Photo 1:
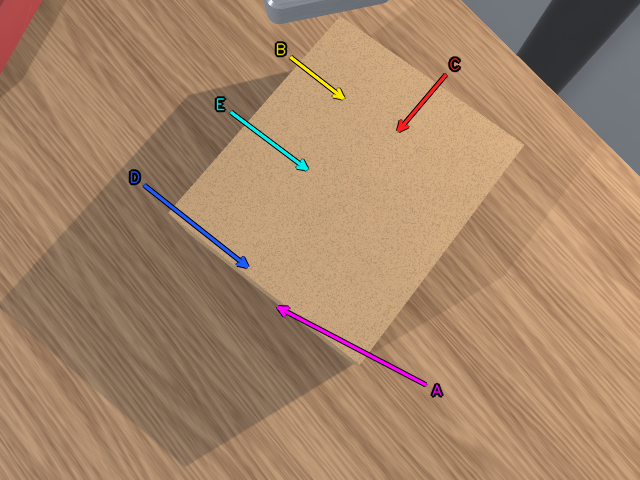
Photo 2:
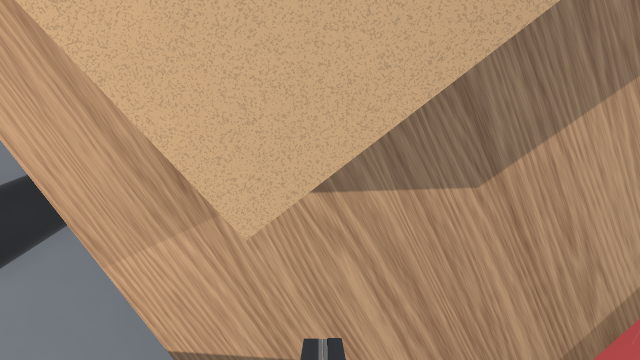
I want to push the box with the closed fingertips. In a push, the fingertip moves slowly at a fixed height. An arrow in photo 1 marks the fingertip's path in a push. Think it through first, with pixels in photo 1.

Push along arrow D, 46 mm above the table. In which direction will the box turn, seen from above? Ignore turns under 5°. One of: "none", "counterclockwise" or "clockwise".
Center of mass: [346, 191]
Path: [145, 185] to [246, 266]
Looking along the push, its line passes 88 mm right of the center of mass.
Pushing on the right turns it counterclockwise.
Answer: counterclockwise
